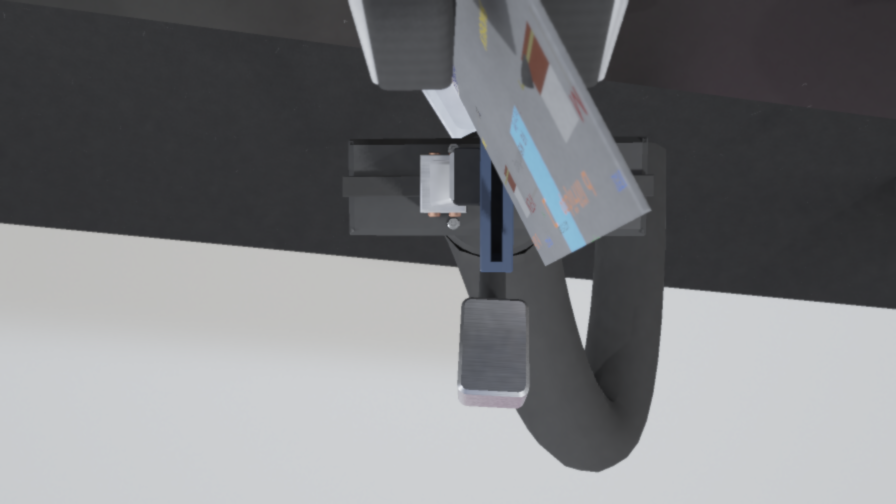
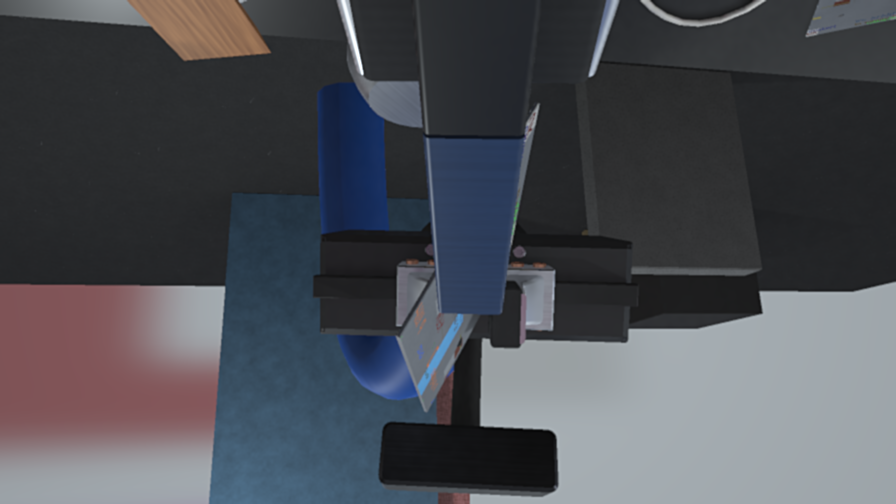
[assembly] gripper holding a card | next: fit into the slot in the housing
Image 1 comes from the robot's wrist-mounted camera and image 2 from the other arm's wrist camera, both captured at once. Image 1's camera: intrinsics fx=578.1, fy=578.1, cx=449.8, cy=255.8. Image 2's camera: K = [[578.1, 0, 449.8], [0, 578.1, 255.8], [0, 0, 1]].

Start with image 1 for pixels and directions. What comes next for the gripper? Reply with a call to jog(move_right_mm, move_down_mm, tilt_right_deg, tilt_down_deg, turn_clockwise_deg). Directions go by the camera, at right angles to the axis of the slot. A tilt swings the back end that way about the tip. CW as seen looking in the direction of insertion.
jog(0.3, -3.8, -1, 8, 27)
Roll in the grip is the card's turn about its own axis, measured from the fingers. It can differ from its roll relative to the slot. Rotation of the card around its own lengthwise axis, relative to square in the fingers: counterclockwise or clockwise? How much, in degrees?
Counterclockwise, 27 degrees
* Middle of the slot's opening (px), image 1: (497, 155)
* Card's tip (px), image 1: (496, 165)
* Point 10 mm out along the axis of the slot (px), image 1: (497, 151)
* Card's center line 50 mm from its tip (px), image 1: (502, 93)
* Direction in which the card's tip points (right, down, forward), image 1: [0.06, 0.07, 1.00]
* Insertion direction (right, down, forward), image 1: [0.07, -0.07, 1.00]
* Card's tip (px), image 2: (473, 209)
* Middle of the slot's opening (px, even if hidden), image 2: (473, 146)
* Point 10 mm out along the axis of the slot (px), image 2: (472, 183)
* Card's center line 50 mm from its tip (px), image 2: (469, 298)
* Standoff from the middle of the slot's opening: 12.5 mm
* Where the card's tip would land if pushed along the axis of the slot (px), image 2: (474, 164)
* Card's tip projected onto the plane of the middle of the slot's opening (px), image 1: (495, 170)
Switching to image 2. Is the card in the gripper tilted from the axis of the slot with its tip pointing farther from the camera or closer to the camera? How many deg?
Closer, 8 degrees
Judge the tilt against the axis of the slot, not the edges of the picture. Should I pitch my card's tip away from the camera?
Yes.
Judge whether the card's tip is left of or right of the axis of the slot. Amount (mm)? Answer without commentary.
Right, 0.3 mm
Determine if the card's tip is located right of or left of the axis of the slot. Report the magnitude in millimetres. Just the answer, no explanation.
Right, 0.3 mm
